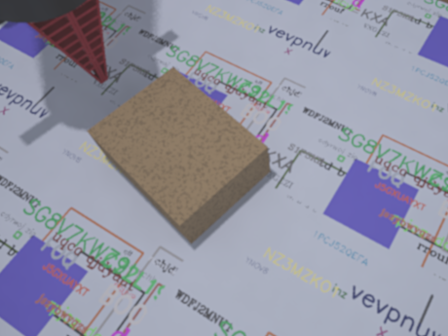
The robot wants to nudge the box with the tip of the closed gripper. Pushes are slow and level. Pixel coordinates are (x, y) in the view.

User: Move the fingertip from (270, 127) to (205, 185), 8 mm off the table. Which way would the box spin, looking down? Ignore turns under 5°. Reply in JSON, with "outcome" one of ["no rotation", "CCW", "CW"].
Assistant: {"outcome": "CW"}
